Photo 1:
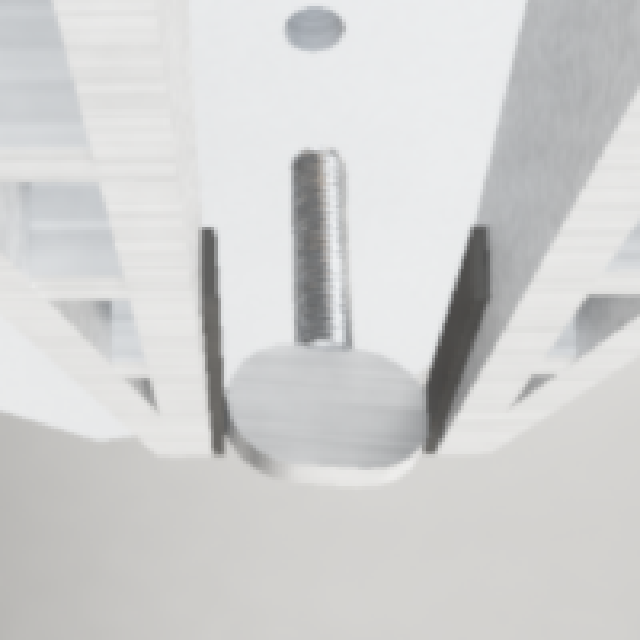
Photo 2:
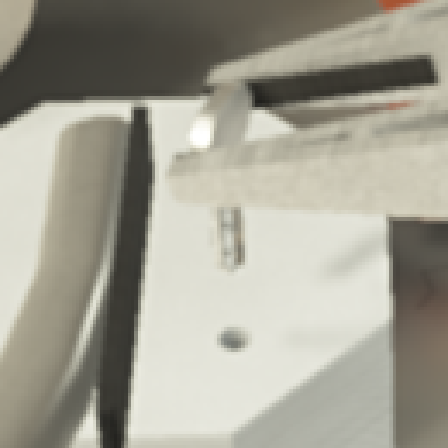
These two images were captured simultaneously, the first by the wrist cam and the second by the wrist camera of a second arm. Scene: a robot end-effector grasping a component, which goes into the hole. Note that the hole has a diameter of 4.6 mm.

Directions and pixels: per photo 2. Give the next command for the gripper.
It's lined up and straight, so push it straight in.

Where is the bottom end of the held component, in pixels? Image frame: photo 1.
[318, 163]

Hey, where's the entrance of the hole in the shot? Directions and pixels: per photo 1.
[314, 29]

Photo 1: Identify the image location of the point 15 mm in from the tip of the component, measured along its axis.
[323, 337]

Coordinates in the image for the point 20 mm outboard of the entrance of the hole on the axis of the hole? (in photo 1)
[320, 245]

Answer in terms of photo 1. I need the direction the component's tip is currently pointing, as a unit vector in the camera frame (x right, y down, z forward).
[0.00, -0.88, 0.48]

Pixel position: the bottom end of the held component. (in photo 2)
[229, 263]

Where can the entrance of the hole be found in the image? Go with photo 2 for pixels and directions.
[234, 338]

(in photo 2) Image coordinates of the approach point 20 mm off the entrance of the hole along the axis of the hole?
[225, 219]

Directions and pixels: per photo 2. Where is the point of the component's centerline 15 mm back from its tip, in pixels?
[223, 170]

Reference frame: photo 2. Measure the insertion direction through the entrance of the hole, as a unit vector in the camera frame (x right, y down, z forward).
[0.02, 0.76, 0.65]

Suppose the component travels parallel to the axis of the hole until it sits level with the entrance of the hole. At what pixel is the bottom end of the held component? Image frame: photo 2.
[235, 338]

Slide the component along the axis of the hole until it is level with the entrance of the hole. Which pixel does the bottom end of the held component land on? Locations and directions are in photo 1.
[314, 28]
